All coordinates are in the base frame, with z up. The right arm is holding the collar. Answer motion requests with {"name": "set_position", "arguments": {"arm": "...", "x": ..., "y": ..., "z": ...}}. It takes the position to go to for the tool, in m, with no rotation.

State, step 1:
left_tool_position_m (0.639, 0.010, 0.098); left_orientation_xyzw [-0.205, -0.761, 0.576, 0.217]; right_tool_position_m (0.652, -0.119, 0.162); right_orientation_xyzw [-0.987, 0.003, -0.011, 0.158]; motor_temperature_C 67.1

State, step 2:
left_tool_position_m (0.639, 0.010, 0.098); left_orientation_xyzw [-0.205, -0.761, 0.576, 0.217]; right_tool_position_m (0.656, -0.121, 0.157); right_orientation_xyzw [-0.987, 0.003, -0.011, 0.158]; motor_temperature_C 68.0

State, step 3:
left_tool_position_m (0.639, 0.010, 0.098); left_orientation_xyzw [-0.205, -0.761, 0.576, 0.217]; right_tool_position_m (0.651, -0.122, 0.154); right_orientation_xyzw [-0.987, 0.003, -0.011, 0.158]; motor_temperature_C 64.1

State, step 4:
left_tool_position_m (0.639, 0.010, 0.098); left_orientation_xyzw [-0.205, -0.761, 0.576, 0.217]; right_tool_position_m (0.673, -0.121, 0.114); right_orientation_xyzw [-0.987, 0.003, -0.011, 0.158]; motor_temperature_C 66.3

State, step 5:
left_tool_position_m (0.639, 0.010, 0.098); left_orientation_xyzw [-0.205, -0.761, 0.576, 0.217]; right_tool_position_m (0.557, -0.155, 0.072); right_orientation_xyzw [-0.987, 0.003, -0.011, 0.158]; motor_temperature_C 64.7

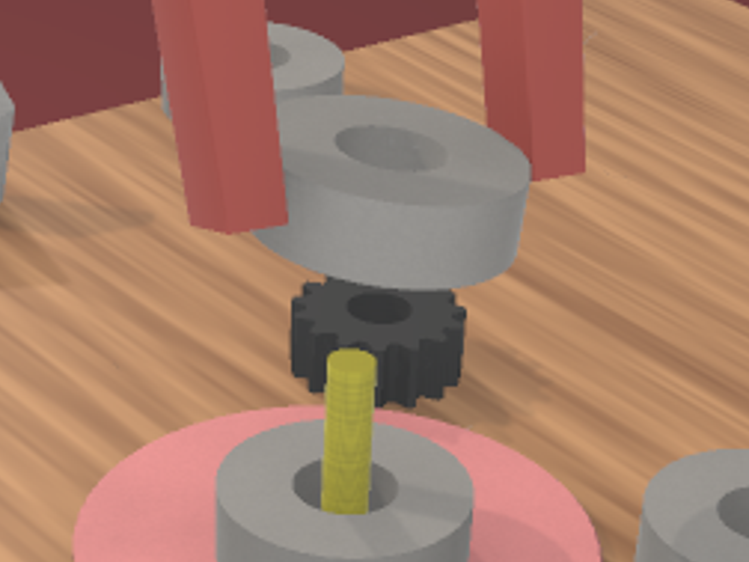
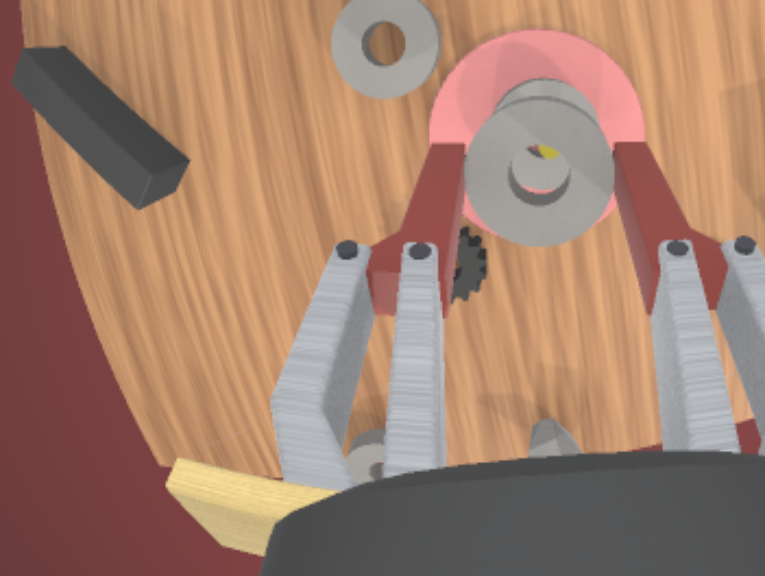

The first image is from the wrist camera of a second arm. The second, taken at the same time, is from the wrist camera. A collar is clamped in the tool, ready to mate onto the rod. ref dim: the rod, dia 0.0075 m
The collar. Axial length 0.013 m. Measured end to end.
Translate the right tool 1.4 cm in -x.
{"name": "set_position", "arguments": {"arm": "right", "x": 0.543, "y": -0.155, "z": 0.072}}
